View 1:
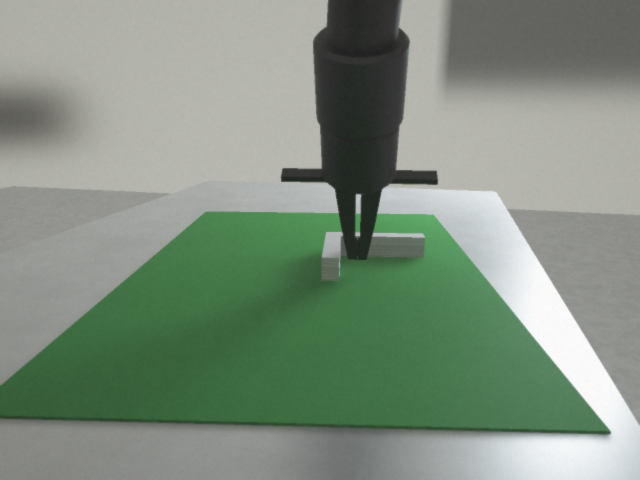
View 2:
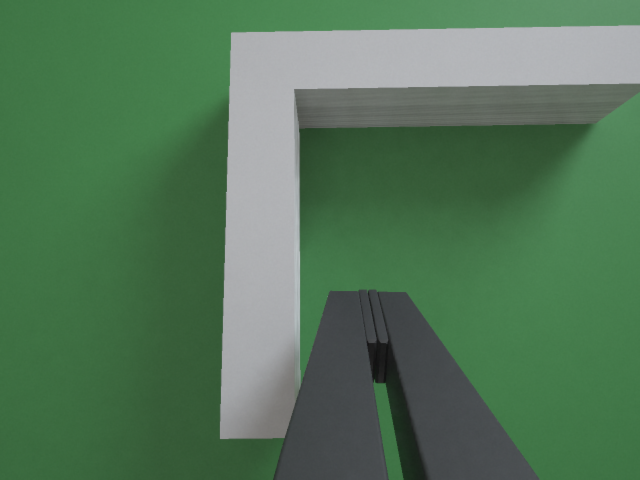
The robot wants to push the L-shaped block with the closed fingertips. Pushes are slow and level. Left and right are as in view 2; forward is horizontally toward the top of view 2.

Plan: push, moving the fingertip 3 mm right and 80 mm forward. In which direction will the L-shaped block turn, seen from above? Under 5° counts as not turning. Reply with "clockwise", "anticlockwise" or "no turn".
no turn

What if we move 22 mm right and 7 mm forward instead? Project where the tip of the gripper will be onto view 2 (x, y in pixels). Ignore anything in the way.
(458, 276)

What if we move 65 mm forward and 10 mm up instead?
(365, 32)
